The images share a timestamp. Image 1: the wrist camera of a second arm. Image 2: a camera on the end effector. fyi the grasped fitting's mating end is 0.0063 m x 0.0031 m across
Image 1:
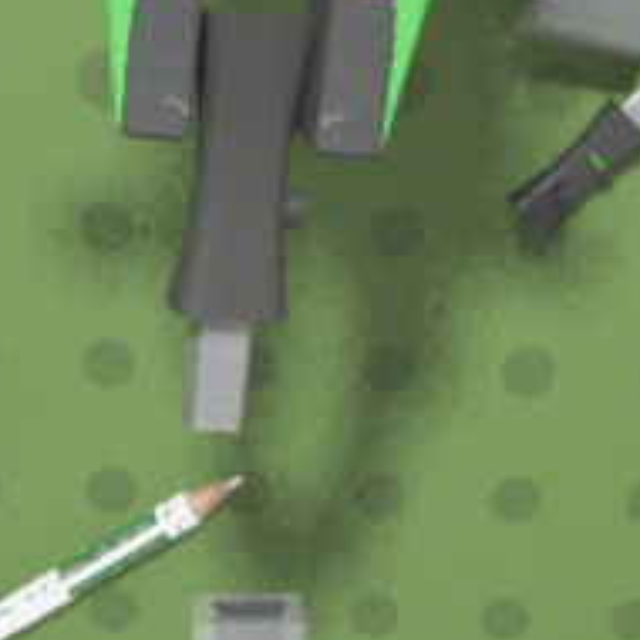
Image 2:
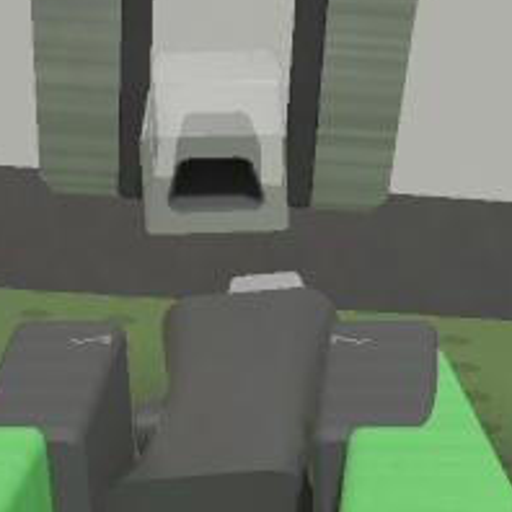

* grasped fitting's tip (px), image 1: [214, 426]
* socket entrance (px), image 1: [250, 608]
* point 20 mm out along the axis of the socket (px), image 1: [254, 419]
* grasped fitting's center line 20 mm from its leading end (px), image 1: [234, 227]
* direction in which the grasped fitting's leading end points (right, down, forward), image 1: [-0.10, 0.93, 0.34]
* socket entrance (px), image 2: [215, 184]
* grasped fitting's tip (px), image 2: [267, 294]
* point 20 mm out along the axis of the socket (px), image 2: [211, 284]
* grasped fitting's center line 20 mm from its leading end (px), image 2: [244, 406]
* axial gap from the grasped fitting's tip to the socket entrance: 19 mm
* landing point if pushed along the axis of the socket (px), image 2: [265, 199]
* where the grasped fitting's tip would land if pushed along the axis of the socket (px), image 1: [212, 604]

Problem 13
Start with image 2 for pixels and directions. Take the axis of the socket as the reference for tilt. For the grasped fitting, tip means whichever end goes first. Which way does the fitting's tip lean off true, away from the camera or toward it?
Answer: Away

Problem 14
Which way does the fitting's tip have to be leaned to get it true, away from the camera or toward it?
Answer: Toward

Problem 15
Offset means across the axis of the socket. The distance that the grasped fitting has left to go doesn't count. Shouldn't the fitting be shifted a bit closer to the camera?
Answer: Yes

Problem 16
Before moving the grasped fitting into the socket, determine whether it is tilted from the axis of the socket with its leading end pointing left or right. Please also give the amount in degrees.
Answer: 5° right

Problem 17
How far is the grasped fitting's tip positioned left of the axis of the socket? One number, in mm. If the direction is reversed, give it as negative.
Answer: -4

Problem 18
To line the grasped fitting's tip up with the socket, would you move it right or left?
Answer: left

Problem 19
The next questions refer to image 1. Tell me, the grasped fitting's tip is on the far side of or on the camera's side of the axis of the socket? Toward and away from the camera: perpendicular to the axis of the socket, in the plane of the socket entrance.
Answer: far side

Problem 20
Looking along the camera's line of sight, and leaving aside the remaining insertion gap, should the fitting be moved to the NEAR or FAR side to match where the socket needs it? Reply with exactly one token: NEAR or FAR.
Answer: NEAR
